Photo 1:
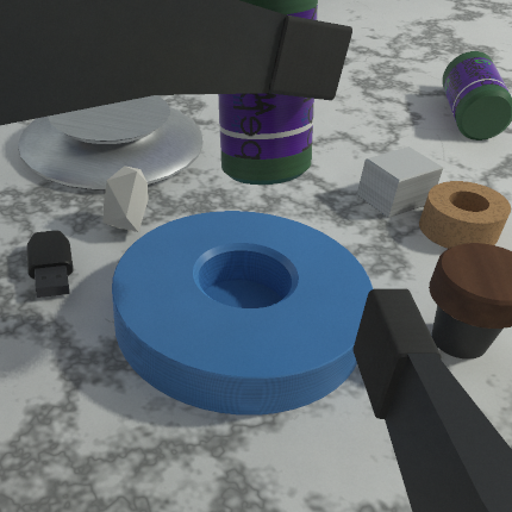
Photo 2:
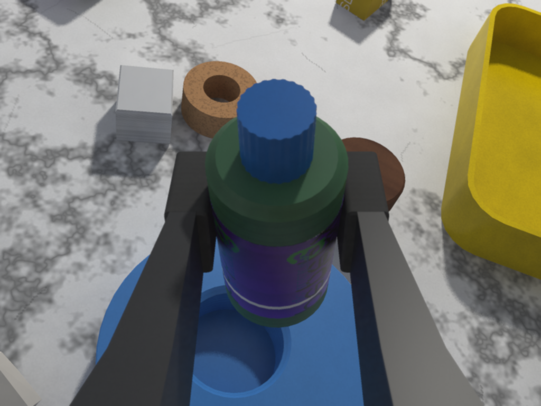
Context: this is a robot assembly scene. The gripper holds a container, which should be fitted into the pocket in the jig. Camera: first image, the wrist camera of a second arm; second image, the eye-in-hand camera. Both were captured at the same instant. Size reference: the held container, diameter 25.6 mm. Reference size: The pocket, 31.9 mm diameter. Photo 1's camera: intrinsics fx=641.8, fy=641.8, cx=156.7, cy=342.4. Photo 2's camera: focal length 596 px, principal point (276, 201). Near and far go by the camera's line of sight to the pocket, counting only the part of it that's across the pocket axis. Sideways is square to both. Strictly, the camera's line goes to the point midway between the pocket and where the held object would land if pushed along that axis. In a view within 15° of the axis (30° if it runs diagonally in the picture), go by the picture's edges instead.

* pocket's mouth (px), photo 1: (245, 273)
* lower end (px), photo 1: (266, 171)
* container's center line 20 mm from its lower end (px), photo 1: (265, 99)
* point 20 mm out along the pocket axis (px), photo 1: (251, 224)
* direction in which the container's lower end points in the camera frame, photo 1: [0.10, 0.82, 0.56]
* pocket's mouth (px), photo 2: (234, 338)
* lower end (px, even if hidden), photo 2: (276, 281)
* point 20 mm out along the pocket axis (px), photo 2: (244, 312)
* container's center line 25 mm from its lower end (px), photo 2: (276, 232)
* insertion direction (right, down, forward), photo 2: [-0.20, 0.54, 0.82]
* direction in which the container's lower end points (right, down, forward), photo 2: [0.00, 0.54, 0.84]
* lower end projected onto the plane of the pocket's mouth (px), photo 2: (250, 339)
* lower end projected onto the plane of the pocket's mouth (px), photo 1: (252, 282)

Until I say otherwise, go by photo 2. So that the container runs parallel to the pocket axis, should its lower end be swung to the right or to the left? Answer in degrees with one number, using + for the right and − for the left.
-10

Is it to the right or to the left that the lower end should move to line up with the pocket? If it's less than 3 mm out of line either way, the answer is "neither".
left

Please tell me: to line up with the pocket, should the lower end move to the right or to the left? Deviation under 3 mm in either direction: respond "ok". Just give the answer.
left

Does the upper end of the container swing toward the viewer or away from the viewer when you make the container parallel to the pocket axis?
away
